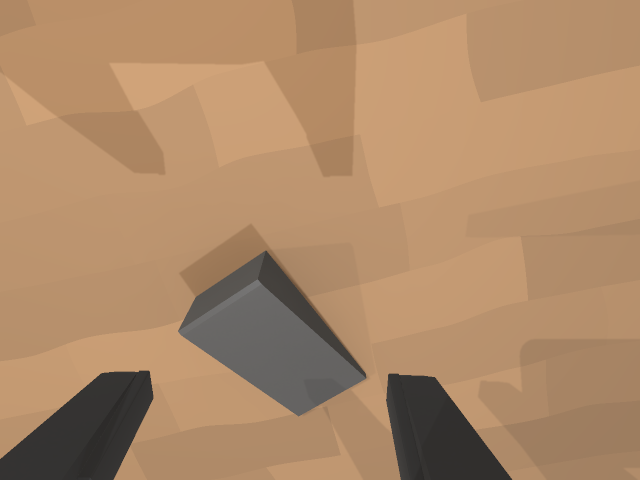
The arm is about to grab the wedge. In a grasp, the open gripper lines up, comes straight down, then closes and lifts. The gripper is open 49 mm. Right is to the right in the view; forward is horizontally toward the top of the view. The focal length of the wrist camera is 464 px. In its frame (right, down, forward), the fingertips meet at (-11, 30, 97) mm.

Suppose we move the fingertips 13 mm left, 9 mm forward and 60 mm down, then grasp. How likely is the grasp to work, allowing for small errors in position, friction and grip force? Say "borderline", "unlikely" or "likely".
unlikely

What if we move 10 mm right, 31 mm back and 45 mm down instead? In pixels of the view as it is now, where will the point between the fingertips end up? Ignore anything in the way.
(317, 371)

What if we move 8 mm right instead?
(309, 385)

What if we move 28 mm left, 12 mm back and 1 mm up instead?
(141, 432)

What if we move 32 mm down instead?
(282, 307)

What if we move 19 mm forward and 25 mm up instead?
(246, 391)

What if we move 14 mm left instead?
(203, 384)
